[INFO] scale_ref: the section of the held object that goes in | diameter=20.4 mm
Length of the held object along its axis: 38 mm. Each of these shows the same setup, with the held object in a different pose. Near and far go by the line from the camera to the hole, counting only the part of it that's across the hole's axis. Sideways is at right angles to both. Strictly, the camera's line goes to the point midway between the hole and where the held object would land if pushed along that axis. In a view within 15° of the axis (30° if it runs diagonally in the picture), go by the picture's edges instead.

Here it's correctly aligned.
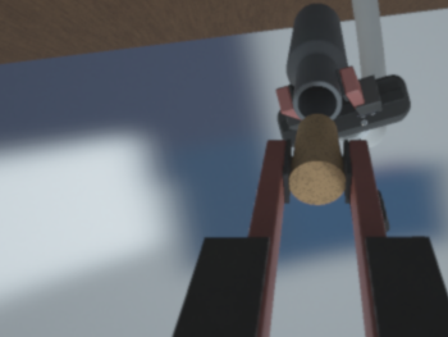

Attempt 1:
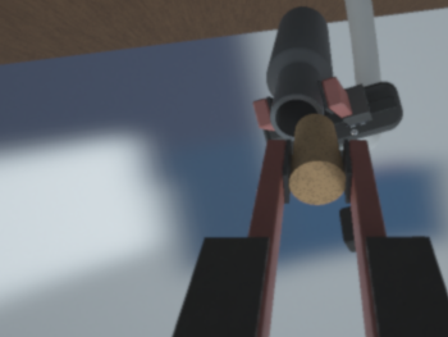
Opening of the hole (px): [297, 119]

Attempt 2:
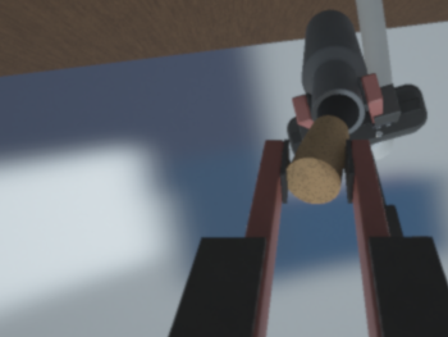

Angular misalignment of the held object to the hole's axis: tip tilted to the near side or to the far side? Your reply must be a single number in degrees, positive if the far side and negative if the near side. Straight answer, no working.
+1.7
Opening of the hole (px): [338, 113]

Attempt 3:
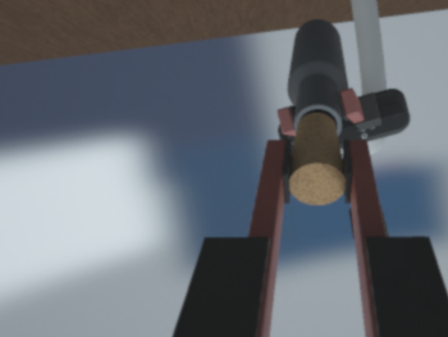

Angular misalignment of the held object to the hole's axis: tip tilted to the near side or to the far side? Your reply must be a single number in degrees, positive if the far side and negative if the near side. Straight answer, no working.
-2.3
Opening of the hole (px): [318, 126]

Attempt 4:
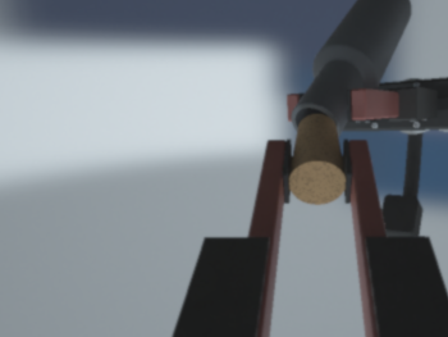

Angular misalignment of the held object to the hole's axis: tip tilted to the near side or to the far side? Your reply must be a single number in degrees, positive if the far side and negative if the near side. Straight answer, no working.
+19.2
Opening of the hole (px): [315, 125]

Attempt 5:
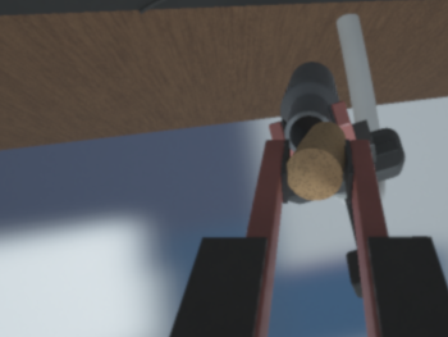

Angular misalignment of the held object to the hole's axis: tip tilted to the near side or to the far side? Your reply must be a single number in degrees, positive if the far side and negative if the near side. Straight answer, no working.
-0.6
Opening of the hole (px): [309, 134]

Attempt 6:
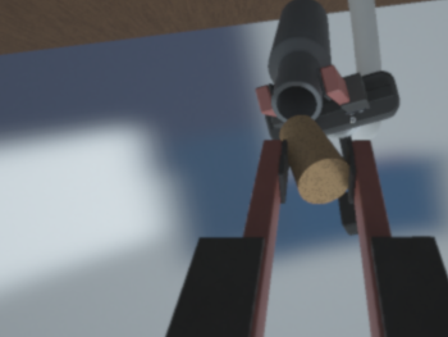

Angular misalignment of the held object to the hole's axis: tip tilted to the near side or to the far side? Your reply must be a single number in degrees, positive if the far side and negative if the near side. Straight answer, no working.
+3.9
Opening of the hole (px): [296, 104]

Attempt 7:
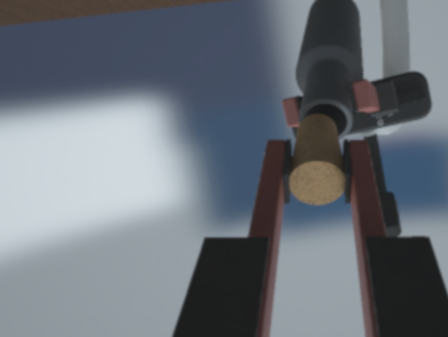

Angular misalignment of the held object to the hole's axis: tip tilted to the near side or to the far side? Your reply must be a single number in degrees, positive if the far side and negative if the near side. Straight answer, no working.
+5.5
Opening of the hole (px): [325, 122]
